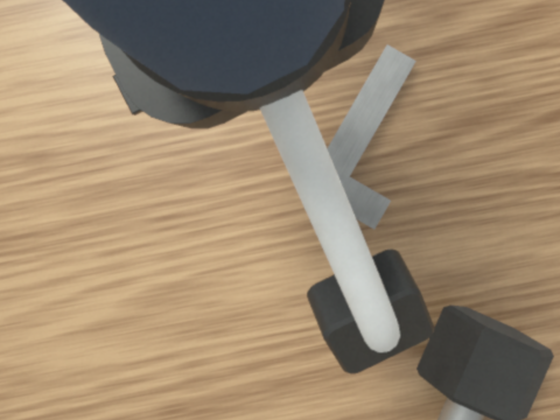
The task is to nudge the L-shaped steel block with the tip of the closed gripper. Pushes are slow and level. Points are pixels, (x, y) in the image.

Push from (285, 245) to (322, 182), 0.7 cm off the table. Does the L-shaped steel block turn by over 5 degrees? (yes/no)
no
